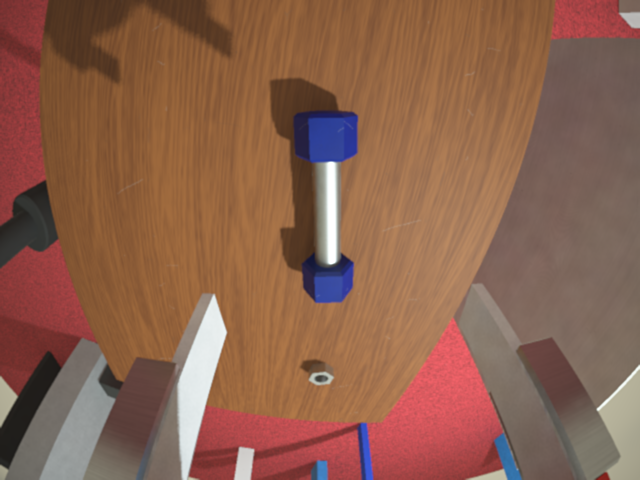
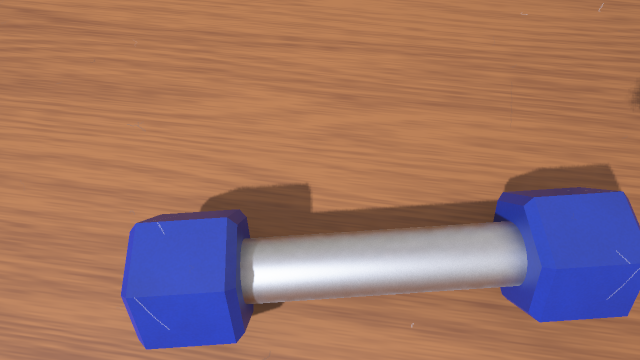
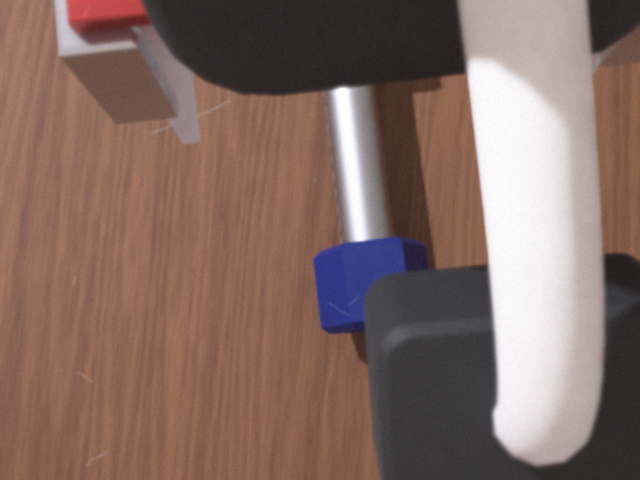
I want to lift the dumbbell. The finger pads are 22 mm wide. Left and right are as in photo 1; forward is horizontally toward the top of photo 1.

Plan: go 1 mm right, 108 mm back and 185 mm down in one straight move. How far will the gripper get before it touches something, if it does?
About 202 mm
